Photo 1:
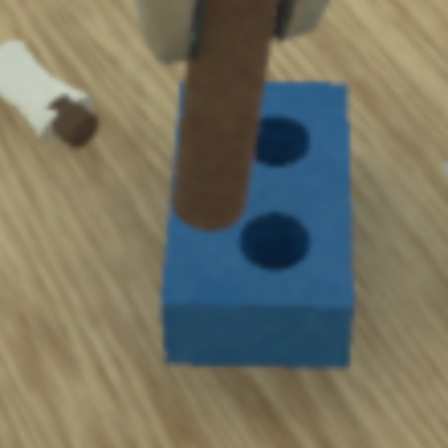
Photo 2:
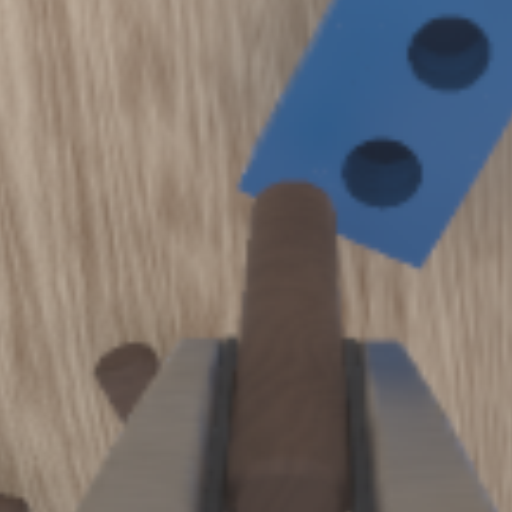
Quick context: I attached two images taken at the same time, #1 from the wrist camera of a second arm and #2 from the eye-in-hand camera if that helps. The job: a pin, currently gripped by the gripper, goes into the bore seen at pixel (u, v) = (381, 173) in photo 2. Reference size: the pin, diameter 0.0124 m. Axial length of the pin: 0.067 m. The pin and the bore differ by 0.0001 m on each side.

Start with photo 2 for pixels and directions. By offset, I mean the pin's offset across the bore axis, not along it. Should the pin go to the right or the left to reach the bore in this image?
The right
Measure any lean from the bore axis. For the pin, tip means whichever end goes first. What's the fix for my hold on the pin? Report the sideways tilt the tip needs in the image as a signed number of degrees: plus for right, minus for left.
6°
